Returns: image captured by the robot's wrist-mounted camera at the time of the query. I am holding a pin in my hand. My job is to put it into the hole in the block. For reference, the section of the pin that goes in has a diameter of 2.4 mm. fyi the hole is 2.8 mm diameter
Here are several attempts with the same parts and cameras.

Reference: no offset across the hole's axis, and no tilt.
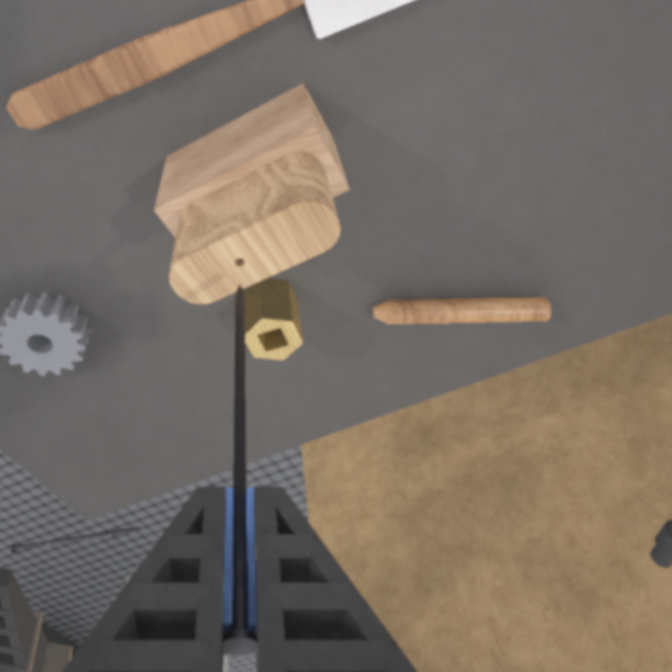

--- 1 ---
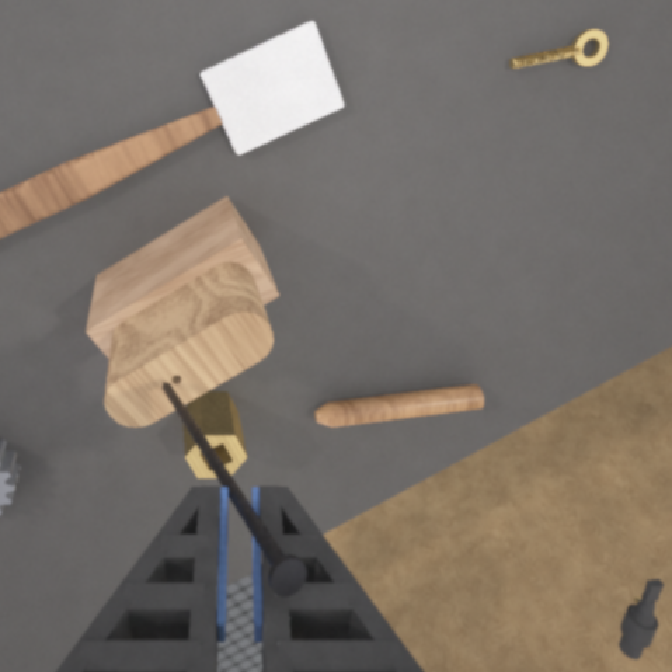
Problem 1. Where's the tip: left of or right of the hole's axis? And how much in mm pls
3.3 mm left

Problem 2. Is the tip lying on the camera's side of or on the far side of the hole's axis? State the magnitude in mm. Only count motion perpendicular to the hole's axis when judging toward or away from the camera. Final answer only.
0.3 mm to the far side
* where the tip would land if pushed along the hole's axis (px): [163, 381]

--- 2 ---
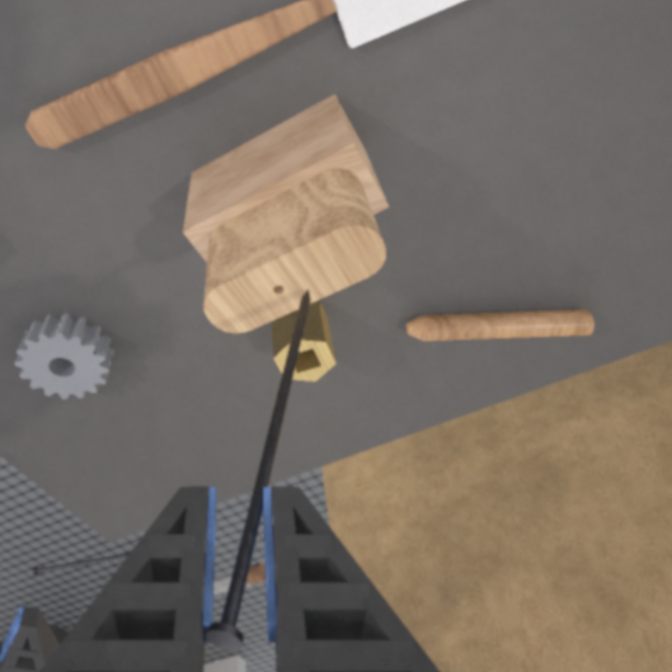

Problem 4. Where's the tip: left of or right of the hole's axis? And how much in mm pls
7.3 mm right
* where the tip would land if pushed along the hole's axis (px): [308, 289]

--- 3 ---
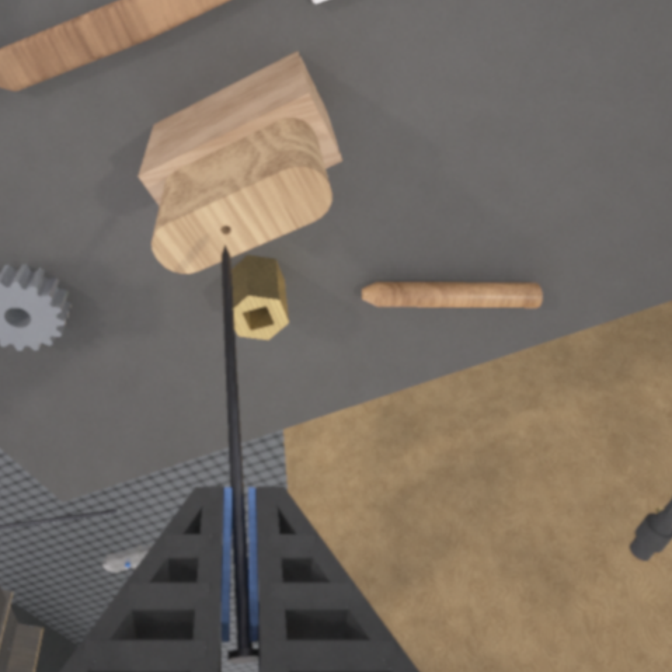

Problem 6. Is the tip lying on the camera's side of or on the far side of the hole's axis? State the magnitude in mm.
2.1 mm to the camera's side
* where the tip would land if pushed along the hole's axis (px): [226, 223]

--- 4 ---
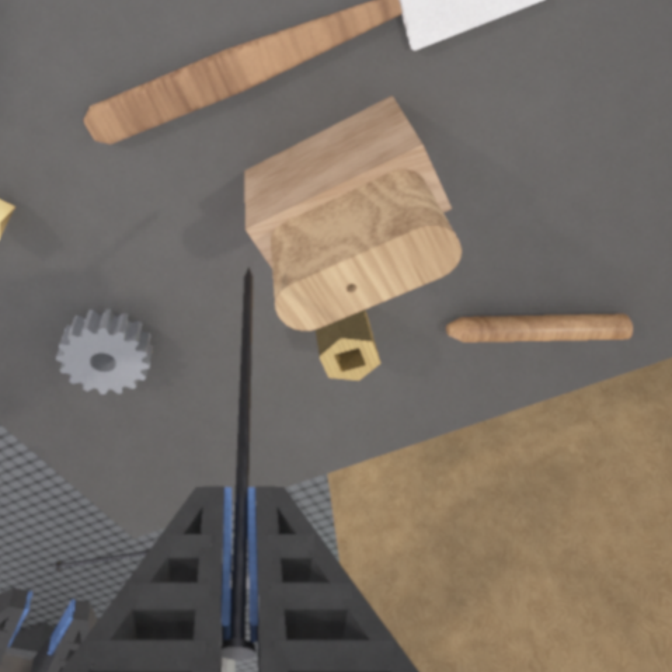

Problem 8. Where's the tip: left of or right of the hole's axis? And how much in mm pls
24.5 mm left

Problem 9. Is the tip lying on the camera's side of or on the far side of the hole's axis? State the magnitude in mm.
10.7 mm to the camera's side
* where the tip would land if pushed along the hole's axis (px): [248, 267]

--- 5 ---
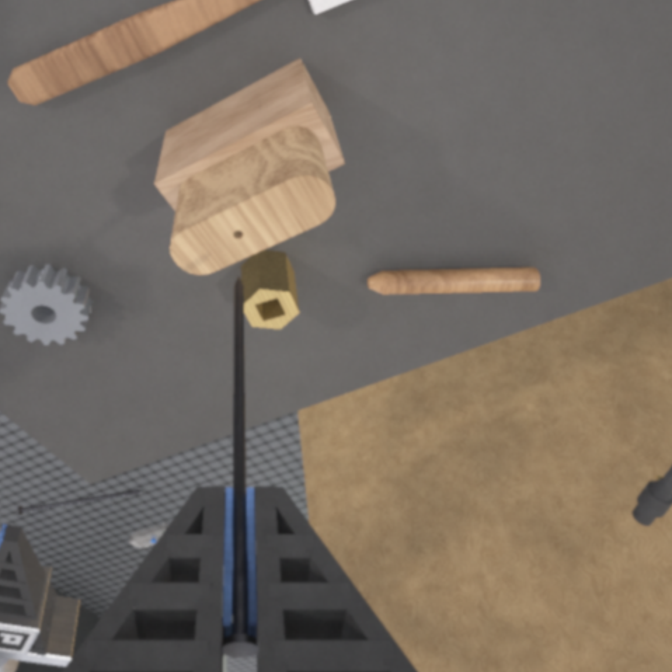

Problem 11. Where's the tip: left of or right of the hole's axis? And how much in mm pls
0.1 mm right

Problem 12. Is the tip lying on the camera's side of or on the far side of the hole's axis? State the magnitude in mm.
0.0 mm
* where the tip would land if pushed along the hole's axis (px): [238, 234]
